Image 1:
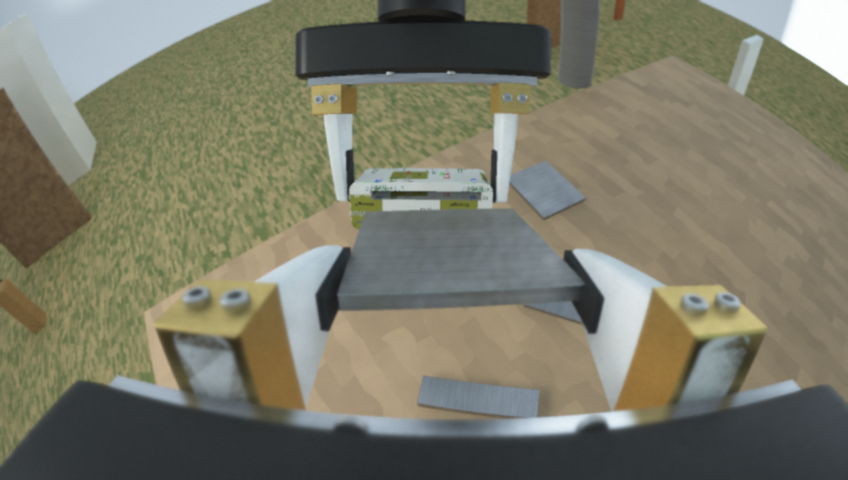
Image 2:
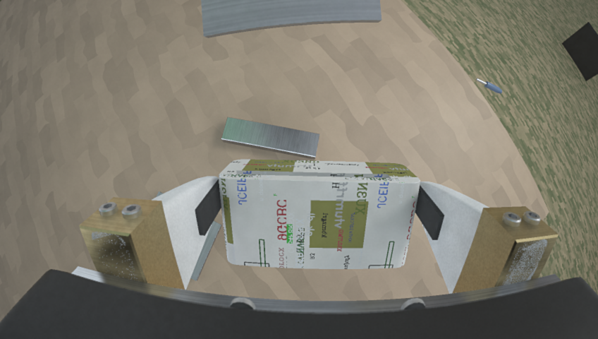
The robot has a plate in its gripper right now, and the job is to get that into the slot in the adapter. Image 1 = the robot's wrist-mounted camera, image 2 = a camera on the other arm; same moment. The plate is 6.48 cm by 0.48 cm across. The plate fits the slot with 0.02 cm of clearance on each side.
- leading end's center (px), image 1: (440, 214)
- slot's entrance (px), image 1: (426, 195)
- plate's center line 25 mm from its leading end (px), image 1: (445, 232)
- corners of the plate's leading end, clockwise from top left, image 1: (365, 211), (512, 208), (511, 218), (366, 222)
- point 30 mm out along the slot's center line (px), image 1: (423, 210)
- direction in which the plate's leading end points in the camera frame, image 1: [-0.06, -0.34, 0.94]
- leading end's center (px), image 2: (291, 25)
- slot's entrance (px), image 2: (312, 174)
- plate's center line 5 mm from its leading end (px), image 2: (290, 12)
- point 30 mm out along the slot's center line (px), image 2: (314, 100)
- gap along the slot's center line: 58.1 mm
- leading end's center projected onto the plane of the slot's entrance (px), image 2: (289, 179)
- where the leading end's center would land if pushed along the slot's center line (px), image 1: (441, 183)
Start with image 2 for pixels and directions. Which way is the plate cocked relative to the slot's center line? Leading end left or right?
right
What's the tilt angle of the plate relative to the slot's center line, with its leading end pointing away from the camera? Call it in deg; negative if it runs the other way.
+2
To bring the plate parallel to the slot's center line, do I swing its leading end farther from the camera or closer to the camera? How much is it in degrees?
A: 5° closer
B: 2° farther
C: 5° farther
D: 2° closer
D
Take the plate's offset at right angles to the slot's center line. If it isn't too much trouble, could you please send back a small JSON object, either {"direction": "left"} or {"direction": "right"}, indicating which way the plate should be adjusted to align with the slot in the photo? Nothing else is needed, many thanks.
{"direction": "right"}
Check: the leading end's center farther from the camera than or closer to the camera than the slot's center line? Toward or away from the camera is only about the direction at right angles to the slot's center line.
closer
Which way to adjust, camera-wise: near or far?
Far.
